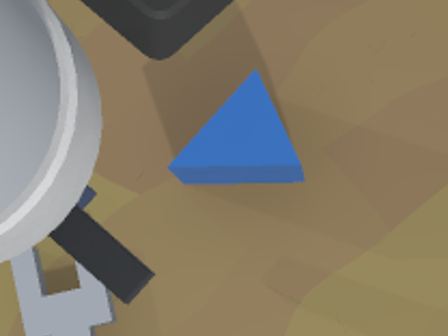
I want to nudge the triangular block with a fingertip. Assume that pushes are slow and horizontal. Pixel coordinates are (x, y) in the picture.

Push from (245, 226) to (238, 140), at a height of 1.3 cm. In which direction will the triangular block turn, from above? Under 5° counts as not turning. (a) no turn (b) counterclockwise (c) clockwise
c
